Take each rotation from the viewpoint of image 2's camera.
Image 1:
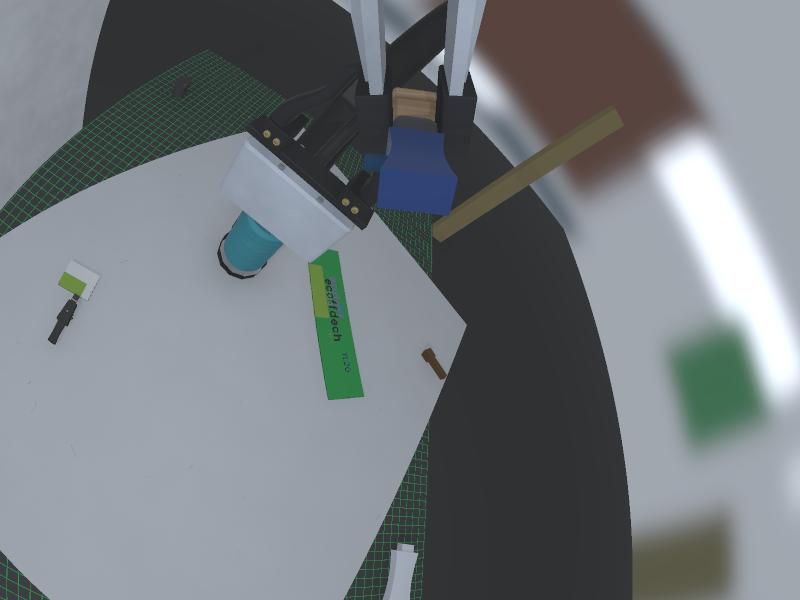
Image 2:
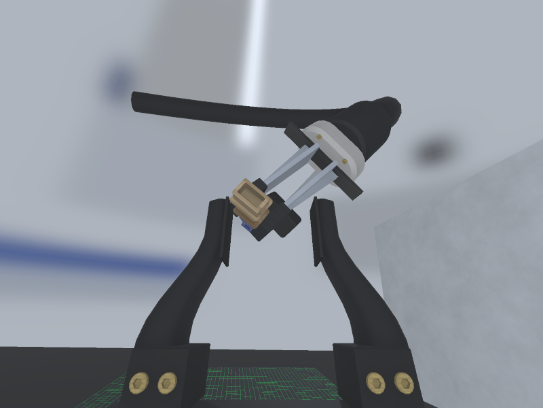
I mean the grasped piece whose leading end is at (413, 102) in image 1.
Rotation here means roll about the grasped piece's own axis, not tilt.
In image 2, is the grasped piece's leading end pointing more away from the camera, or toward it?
Toward

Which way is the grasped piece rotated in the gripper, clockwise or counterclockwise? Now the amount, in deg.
Counterclockwise, 7°
